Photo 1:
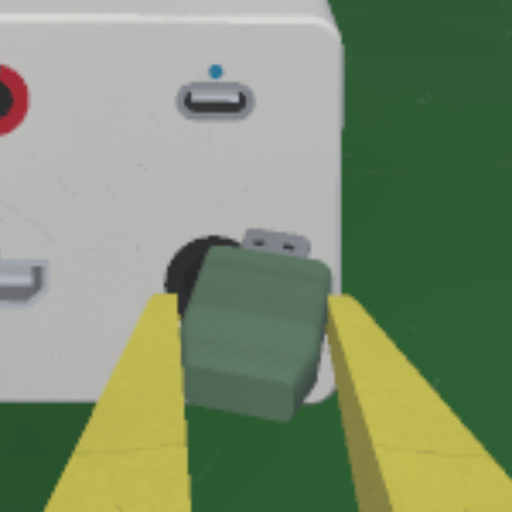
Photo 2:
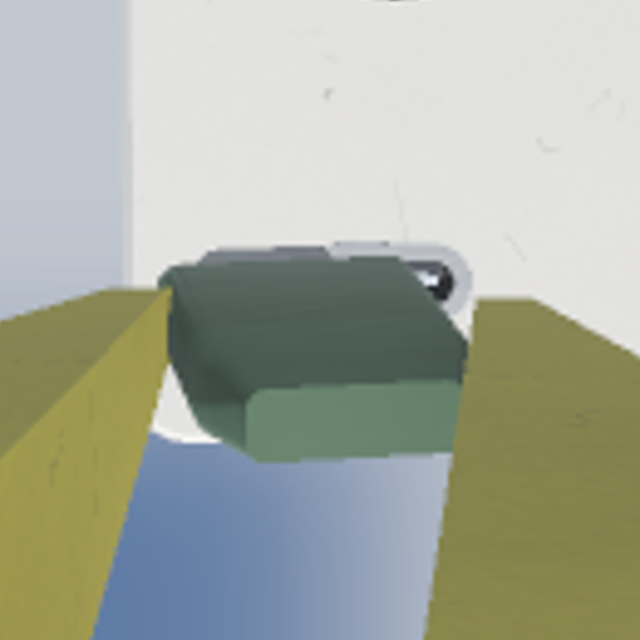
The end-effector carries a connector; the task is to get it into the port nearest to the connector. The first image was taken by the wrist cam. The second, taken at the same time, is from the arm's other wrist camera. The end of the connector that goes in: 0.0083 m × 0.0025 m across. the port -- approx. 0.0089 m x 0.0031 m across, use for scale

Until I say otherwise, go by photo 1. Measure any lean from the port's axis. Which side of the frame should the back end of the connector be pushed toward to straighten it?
Right
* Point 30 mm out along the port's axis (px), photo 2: (362, 413)
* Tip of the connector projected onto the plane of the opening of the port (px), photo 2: (294, 183)
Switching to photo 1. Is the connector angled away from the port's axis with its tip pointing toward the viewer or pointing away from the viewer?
Away
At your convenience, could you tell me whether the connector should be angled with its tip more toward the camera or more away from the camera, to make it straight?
Toward
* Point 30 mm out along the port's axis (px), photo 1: (230, 222)
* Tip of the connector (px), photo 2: (264, 266)
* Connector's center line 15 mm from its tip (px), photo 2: (308, 341)
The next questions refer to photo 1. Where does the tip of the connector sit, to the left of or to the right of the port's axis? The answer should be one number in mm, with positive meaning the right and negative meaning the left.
5.3
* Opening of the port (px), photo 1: (215, 101)
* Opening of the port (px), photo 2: (388, 281)
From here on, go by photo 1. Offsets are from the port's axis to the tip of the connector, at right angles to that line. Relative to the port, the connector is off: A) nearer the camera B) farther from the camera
B
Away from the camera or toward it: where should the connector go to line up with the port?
Toward it
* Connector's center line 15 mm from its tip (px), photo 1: (258, 312)
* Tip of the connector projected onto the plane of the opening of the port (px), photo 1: (260, 147)
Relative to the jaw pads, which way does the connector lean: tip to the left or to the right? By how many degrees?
Right, 15°
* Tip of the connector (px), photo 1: (277, 240)
